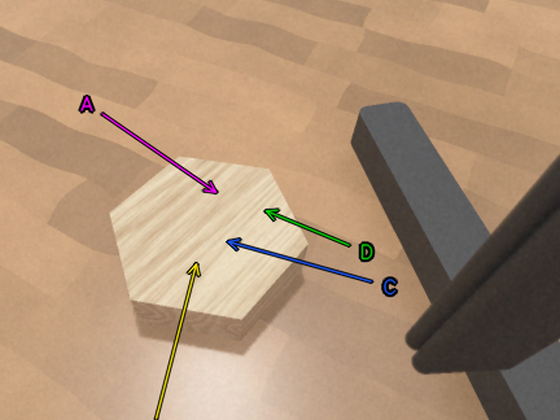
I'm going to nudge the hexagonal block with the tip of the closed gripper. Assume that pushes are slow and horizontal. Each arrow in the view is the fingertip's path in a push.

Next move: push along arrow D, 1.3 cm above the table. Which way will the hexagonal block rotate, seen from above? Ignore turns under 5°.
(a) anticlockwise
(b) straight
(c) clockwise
a
